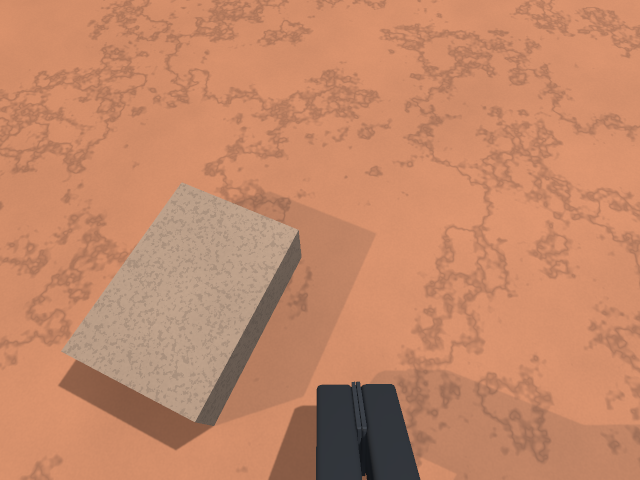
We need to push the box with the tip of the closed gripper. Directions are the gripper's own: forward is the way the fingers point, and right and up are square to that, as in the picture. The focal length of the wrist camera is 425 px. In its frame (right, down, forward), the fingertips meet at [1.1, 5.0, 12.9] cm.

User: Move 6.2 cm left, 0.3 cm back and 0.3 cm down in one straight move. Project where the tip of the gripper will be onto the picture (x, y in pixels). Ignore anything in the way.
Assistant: [149, 421]

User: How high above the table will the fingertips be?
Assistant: 1.0 cm

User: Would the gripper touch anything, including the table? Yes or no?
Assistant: Yes
